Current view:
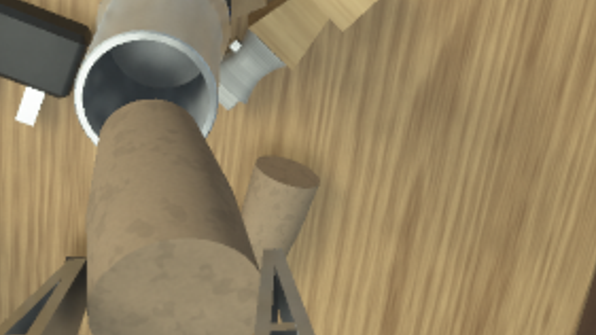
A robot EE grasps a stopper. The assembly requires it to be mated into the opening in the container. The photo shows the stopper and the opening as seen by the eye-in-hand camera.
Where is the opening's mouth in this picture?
(145, 101)

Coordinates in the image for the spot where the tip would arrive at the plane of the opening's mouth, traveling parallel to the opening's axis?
(158, 102)

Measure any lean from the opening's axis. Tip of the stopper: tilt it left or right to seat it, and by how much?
Right by 12°

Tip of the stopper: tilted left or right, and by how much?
Left by 12°

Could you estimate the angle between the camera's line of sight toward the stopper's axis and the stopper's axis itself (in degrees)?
33°

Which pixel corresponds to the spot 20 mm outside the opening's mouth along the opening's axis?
(136, 142)

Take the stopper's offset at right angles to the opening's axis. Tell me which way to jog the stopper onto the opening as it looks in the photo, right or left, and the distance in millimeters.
Left, 2 millimeters

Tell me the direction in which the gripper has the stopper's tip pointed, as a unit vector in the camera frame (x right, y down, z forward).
[-0.18, -0.56, 0.81]

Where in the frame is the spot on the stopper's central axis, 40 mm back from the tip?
(177, 305)

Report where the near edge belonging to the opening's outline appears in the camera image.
(159, 41)

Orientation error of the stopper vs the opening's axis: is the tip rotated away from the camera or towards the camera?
Towards
